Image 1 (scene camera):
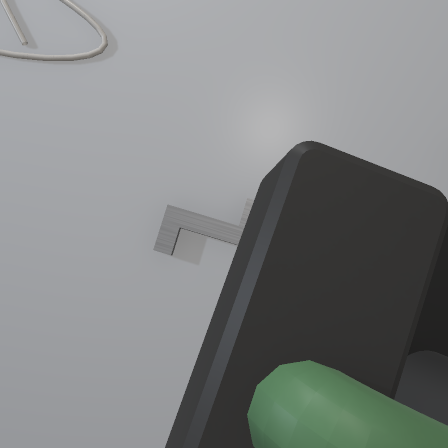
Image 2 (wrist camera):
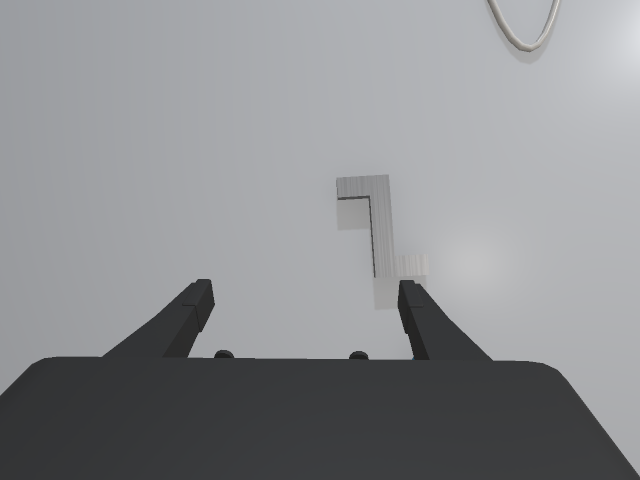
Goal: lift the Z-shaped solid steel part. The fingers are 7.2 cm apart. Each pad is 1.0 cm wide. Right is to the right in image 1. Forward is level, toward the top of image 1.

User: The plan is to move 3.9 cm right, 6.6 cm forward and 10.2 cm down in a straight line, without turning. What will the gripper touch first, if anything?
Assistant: Nothing
